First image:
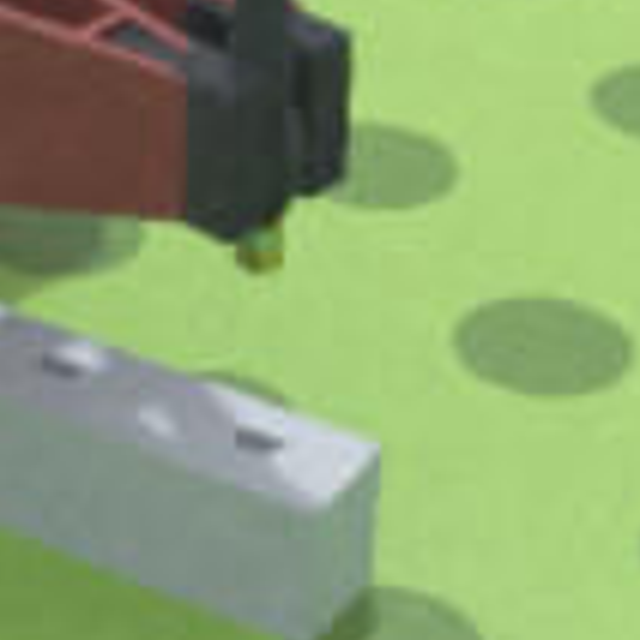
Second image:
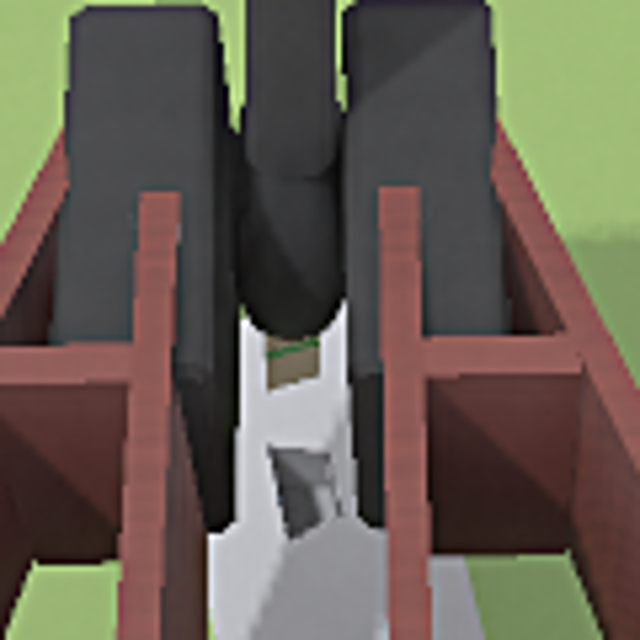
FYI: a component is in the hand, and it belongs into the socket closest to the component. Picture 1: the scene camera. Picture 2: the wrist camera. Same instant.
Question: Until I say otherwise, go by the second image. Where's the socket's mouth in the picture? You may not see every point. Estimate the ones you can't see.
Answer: (305, 486)

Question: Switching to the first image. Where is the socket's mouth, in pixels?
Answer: (258, 441)

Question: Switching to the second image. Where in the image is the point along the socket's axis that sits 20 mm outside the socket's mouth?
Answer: (289, 346)

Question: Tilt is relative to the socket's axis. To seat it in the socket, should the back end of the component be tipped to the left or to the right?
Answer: left

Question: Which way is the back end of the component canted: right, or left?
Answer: It's canted right.

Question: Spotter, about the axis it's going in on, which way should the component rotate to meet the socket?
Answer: Counterclockwise

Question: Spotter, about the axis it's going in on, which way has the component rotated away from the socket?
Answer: Clockwise

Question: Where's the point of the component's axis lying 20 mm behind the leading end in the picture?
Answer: (291, 165)

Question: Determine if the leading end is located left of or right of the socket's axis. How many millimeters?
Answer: 0.2 mm right

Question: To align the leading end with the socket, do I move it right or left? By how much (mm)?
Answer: 0.2 mm left

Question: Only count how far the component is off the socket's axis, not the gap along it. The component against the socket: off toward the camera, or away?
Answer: toward the camera

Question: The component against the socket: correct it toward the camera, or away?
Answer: away

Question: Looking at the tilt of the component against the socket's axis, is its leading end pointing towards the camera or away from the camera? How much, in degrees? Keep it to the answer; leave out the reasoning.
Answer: 0°

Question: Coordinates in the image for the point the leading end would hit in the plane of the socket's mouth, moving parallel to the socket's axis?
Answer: (311, 511)

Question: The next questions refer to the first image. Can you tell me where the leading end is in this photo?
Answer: (254, 265)

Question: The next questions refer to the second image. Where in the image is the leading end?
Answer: (292, 347)

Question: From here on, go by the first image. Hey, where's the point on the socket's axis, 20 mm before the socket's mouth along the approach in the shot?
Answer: (266, 295)

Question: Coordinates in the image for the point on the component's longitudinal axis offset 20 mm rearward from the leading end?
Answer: (259, 115)

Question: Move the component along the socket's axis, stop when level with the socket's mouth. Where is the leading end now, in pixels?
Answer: (245, 437)

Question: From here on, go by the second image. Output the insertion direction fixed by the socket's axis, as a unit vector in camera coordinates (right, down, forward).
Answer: [0.04, 0.61, 0.79]

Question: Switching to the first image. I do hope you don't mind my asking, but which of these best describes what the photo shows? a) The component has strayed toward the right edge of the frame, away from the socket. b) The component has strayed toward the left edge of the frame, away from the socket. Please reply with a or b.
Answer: b

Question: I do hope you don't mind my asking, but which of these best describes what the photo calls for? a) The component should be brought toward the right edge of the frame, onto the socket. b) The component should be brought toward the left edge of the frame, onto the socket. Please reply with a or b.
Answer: a
